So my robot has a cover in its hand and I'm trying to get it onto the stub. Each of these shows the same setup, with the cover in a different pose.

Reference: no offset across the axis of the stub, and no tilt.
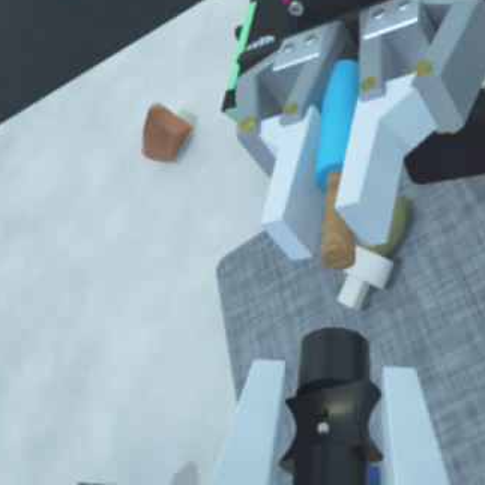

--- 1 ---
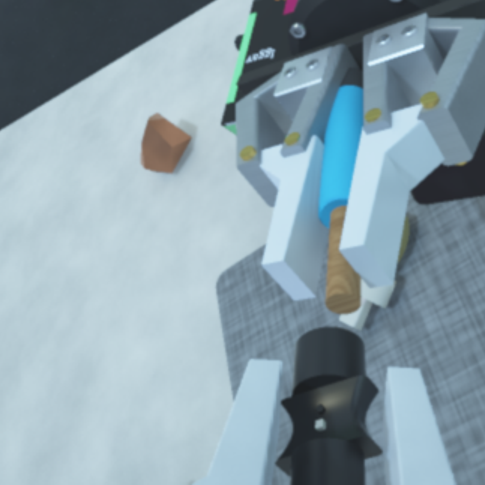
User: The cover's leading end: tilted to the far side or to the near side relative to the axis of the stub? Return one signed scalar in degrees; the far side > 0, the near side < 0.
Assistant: 4
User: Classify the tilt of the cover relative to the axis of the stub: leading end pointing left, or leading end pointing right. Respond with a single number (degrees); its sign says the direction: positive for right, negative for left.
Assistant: -2
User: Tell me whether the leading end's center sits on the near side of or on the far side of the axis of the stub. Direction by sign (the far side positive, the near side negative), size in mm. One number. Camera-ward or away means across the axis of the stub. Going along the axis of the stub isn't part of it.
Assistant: -2.1
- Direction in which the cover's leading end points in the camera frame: [0.00, -0.56, 0.83]

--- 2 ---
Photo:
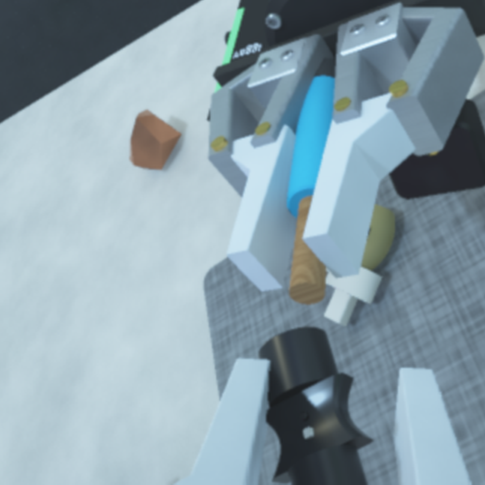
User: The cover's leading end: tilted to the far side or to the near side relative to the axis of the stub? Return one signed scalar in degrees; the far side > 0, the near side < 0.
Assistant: -6
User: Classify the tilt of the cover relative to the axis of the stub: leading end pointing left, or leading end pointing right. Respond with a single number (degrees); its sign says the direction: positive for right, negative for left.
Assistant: -20
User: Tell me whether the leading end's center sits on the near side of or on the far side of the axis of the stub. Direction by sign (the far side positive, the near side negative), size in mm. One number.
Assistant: -1.0
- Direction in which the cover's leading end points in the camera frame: [-0.30, -0.69, 0.66]

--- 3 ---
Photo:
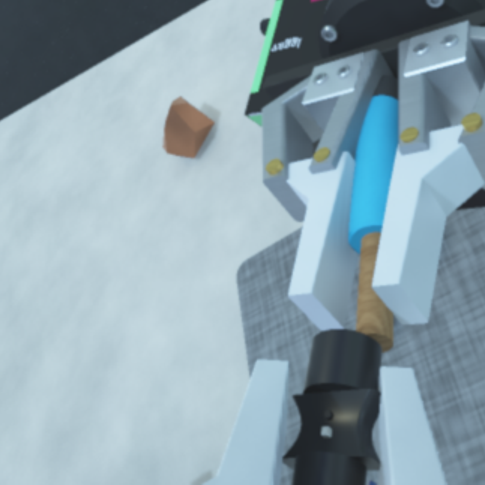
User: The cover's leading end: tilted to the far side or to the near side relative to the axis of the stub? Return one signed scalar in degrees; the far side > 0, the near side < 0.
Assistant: -3
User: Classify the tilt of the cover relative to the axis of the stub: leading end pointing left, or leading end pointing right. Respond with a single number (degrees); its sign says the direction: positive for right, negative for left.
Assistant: 4
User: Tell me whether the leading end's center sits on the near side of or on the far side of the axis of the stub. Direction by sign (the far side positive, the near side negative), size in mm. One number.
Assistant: -2.8
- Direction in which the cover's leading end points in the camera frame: [0.14, -0.69, 0.71]

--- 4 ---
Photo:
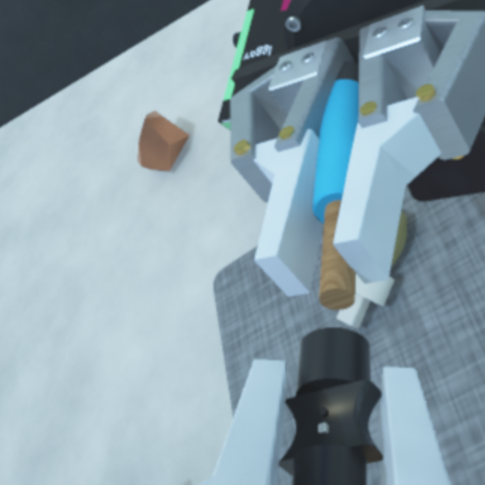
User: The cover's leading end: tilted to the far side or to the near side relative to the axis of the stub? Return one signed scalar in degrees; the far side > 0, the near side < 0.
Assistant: 0
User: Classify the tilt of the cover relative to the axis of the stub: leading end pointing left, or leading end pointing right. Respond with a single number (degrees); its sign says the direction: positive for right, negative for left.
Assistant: 0
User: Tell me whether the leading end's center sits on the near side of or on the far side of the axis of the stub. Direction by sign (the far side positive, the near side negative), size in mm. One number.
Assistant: 0.0
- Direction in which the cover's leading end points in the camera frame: [0.03, -0.62, 0.79]

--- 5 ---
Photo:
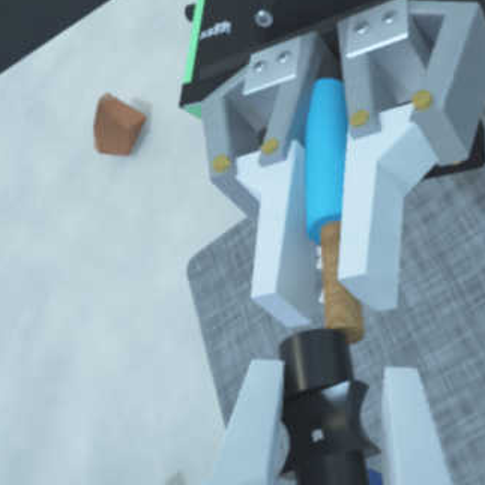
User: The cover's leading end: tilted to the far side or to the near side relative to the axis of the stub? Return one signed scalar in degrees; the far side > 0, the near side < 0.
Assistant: -5
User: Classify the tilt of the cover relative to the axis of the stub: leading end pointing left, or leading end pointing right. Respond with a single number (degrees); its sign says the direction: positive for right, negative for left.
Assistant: -6
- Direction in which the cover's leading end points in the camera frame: [-0.17, -0.73, 0.66]

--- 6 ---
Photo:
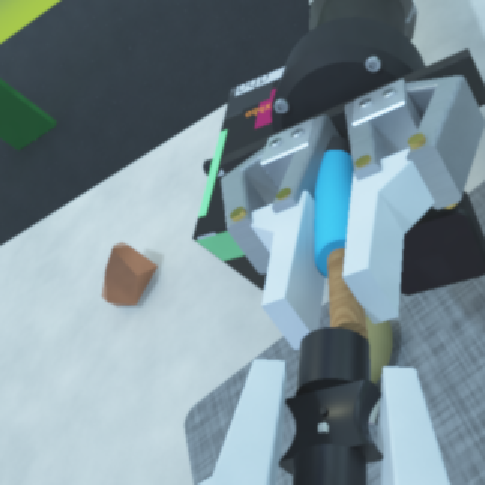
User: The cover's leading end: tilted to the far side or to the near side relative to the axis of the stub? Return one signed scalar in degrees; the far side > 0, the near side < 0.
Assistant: -14
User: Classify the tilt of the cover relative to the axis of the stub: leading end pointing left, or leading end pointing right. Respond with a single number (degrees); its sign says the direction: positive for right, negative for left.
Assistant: 5
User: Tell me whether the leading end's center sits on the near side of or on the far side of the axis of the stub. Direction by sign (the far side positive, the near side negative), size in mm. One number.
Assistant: -3.2
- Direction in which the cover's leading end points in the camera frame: [0.03, -0.62, 0.79]
